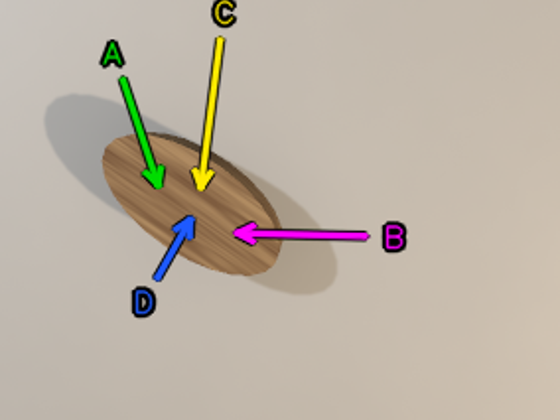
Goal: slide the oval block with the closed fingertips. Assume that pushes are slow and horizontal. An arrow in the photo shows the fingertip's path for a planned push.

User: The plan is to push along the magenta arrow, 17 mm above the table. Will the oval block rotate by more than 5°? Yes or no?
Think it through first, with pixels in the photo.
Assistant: The push goes from (365, 236) to (237, 233).
In the photo, it goes mostly left.
The center of mass is at (198, 203).
The push's line passes below the center of mass.
Pushing left, below the center of mass, turns it clockwise.
Answer: Yes
